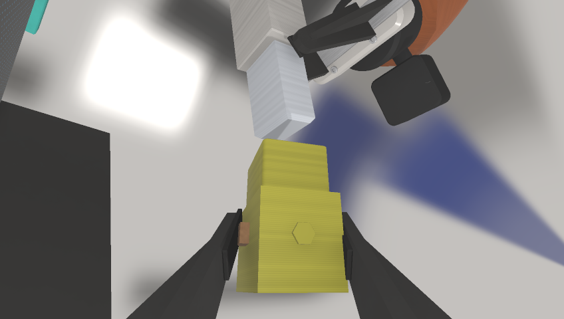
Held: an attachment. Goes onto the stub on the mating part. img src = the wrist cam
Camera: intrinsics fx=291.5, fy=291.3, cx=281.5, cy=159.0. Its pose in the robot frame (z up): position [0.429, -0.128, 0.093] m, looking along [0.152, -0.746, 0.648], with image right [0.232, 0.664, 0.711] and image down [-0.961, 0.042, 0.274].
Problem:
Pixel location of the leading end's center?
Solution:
(283, 159)
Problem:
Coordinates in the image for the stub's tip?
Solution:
(284, 131)
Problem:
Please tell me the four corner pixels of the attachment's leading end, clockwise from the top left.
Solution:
(263, 137), (327, 146), (298, 176), (247, 171)
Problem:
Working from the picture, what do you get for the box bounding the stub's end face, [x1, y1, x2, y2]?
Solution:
[260, 119, 309, 141]
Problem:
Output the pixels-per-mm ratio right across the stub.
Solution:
2.2
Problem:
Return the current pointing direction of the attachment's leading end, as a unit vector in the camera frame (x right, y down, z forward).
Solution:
[0.00, -0.91, 0.41]
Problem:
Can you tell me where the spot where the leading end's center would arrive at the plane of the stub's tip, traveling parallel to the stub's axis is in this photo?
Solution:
(278, 128)
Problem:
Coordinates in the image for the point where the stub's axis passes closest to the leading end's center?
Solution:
(289, 161)
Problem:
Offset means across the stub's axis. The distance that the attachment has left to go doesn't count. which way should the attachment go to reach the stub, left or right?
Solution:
right
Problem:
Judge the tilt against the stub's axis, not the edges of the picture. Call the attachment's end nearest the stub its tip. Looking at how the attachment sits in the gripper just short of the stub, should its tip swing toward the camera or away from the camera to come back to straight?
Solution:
Its tip should swing 6° toward the camera.
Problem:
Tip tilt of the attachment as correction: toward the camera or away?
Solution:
As correction, the tip should be tilted 6° toward the camera.
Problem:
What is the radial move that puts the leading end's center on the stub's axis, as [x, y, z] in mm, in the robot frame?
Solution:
[0.4, -1.1, 4.6]
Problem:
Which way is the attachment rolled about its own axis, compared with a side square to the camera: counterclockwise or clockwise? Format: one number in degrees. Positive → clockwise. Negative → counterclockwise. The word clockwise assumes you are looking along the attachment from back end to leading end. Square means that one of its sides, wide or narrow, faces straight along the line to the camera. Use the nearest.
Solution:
17
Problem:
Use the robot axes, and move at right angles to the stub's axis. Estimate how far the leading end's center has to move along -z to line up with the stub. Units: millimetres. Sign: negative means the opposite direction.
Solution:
-5
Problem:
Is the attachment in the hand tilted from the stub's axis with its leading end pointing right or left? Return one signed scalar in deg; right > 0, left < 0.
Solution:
8
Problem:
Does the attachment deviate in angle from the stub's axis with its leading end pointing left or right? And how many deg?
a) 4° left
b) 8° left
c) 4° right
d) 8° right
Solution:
d
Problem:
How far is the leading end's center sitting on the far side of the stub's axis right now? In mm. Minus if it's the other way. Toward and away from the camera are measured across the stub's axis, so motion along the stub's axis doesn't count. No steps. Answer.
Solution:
-4
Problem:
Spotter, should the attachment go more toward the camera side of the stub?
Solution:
No
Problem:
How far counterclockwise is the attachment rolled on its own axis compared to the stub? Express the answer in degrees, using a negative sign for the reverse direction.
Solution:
19
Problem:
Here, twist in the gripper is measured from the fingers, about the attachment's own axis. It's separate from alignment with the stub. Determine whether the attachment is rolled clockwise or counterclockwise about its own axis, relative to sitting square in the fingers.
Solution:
Clockwise
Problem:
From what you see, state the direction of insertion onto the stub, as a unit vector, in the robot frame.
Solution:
[0.92, -0.36, -0.16]
